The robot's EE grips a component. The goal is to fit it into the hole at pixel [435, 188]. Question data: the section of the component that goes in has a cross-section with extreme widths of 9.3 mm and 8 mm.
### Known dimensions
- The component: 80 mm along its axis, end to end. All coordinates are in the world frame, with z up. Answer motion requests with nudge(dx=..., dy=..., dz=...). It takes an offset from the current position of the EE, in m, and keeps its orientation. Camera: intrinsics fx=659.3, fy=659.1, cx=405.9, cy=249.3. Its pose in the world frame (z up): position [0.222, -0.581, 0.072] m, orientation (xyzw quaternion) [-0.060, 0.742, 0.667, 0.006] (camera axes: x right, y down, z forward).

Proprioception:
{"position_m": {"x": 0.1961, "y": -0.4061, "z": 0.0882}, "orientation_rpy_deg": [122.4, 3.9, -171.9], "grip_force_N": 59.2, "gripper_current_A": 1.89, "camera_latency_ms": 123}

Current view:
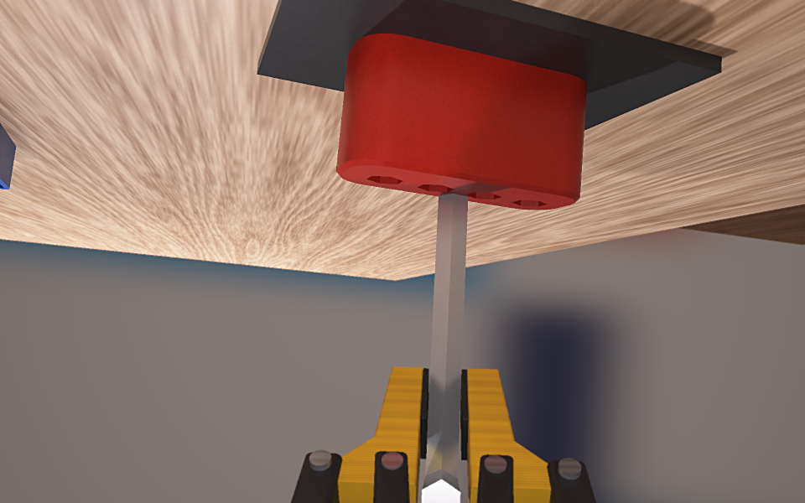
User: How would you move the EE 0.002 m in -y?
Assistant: nudge(dx=0.0000, dy=-0.0020, dz=0.0000)
